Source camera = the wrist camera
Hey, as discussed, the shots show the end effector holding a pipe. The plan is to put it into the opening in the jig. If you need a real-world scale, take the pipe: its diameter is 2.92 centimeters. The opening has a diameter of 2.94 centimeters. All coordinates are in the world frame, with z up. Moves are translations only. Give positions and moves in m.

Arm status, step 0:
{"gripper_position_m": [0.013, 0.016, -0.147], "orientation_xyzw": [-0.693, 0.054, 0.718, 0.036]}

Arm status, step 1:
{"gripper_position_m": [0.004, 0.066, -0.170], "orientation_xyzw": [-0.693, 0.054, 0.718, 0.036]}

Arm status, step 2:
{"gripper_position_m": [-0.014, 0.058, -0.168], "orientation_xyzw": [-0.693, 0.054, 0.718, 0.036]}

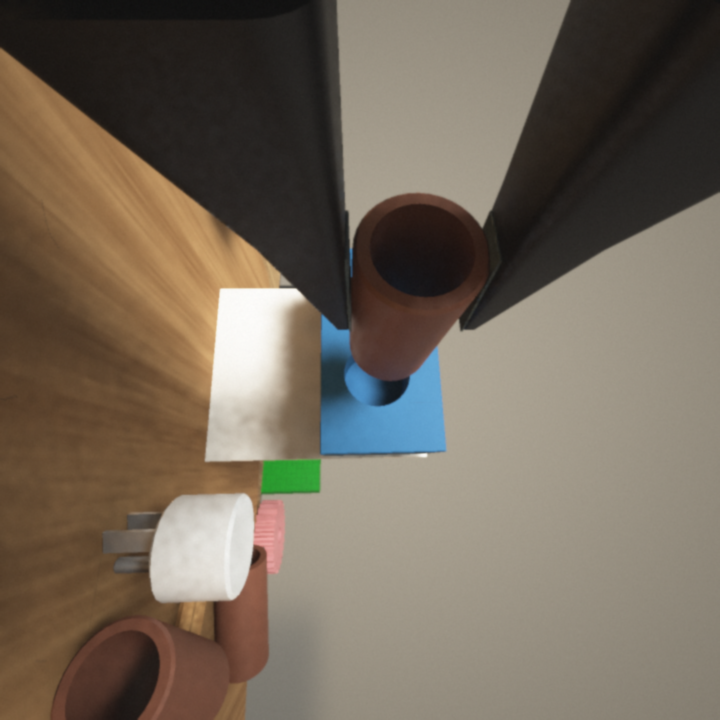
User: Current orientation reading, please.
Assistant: [-0.693, 0.054, 0.718, 0.036]

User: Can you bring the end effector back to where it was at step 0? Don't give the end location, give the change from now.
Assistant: [0.027, -0.042, 0.021]

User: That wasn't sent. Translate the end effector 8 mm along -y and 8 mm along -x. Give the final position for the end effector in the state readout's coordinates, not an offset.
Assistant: [-0.022, 0.050, -0.168]
